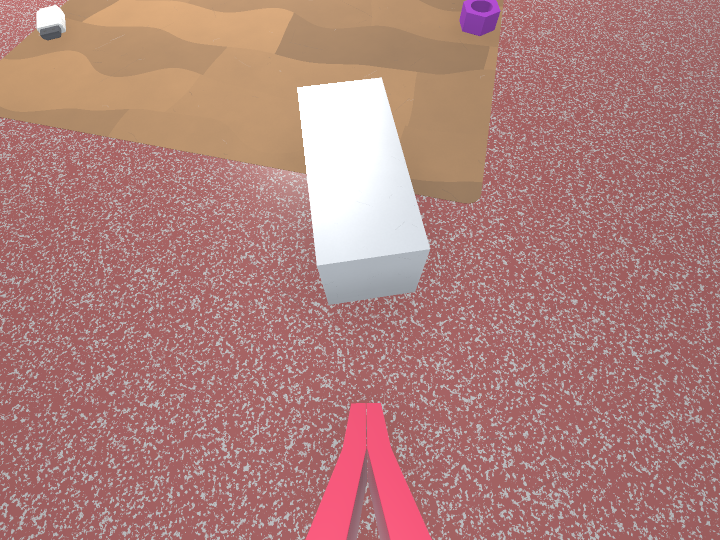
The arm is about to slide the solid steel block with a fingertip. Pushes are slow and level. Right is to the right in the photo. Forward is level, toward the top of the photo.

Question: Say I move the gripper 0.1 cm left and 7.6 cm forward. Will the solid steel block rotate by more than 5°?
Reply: No
